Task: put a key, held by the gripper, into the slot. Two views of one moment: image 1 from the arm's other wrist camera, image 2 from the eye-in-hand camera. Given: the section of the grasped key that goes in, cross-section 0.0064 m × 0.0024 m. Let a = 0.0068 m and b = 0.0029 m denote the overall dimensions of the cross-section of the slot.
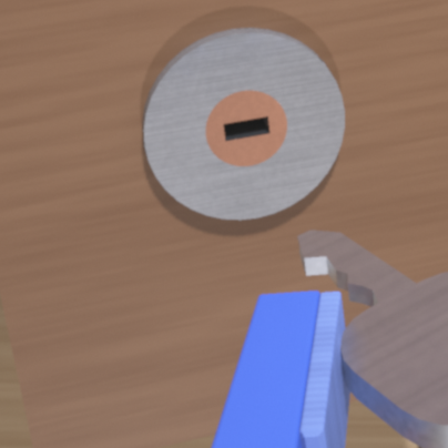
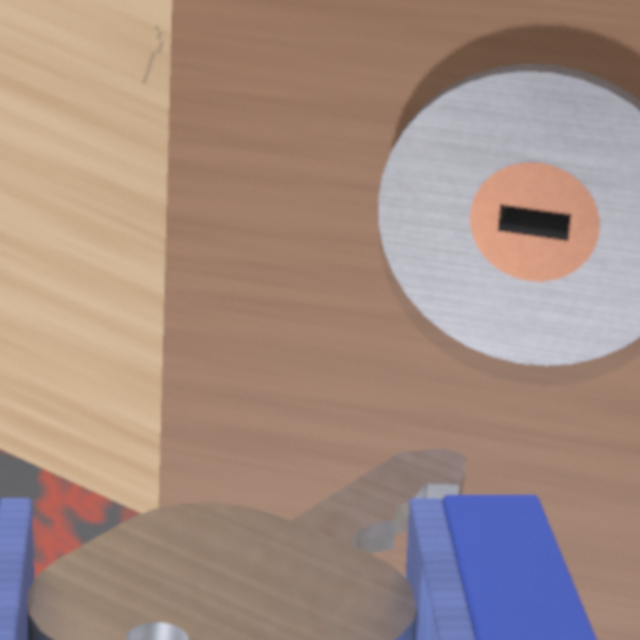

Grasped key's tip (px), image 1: [305, 241]
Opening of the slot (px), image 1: [246, 128]
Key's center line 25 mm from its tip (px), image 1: [438, 334]
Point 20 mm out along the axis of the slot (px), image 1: [271, 184]
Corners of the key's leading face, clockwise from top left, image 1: [297, 235], [310, 229], [312, 246], [299, 253]
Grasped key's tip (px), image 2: [454, 465]
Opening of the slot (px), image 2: [534, 222]
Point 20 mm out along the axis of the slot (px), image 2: [502, 309]
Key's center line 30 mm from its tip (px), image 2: [217, 622]
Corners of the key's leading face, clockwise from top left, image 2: [444, 448], [466, 455], [463, 483], [442, 476]
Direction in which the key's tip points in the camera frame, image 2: [0.63, -0.24, 0.74]
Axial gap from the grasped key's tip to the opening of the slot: 42.7 mm
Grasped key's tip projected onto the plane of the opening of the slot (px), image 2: [531, 249]
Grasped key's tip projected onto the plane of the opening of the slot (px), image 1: [244, 111]
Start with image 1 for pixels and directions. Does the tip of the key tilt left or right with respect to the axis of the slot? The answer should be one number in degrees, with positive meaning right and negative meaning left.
-20
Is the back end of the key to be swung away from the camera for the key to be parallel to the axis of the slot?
No
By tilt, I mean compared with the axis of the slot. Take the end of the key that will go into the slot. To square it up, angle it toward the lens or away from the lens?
Away from the lens
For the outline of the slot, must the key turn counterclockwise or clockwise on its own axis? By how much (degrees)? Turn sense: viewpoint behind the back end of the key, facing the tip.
Clockwise, 1°
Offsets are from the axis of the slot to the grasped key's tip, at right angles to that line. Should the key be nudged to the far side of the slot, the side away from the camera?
Yes
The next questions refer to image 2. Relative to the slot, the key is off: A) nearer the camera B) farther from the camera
B
